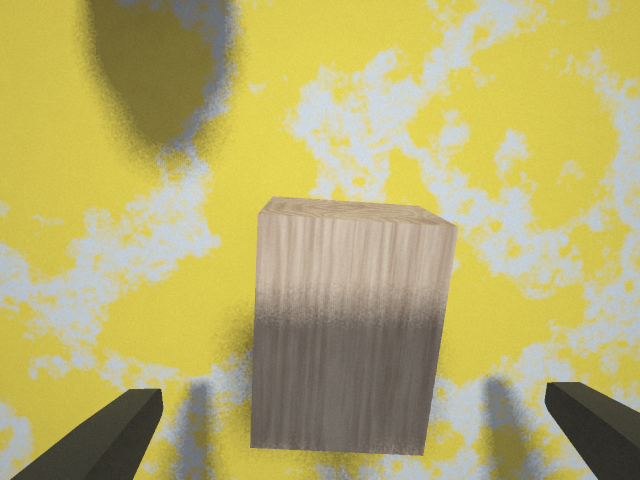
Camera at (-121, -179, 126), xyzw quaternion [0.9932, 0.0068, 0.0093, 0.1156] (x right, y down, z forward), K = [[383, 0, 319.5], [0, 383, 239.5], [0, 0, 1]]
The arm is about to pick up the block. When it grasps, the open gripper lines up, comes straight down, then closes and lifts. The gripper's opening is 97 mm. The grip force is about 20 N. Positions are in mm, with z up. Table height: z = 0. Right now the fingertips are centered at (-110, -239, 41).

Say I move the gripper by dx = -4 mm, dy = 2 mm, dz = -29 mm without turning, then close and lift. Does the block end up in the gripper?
Yes

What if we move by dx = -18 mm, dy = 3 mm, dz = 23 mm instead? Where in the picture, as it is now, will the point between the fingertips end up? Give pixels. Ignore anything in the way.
(276, 459)

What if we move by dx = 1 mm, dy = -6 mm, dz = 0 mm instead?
(356, 414)
